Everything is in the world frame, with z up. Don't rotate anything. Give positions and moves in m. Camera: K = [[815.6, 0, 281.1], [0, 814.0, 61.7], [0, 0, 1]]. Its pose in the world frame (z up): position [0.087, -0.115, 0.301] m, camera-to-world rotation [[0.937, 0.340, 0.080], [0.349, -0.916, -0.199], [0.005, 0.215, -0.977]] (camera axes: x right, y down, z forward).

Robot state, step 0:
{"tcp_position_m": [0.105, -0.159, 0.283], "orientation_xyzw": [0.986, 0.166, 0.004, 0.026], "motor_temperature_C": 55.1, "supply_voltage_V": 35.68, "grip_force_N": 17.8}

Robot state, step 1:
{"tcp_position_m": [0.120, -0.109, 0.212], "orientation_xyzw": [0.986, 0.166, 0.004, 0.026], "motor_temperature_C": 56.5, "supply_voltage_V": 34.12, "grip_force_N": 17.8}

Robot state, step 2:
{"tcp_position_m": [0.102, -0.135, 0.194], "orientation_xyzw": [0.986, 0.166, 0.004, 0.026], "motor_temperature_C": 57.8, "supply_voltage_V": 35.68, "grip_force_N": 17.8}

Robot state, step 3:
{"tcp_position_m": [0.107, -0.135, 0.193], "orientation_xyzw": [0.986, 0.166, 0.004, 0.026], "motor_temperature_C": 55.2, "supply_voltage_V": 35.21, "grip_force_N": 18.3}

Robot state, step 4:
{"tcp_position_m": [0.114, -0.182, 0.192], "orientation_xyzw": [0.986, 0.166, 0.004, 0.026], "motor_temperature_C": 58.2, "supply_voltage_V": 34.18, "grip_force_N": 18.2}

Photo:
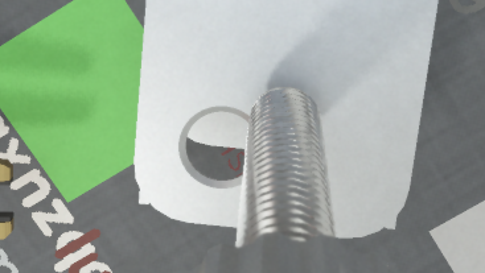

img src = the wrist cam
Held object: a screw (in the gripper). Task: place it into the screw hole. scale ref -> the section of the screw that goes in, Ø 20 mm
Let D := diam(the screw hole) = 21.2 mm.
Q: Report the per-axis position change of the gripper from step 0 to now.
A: [0.009, -0.023, -0.091]
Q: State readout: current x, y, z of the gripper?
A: [0.114, -0.182, 0.192]
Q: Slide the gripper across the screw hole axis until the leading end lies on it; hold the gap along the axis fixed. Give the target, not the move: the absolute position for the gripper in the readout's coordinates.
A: [0.101, -0.200, 0.192]
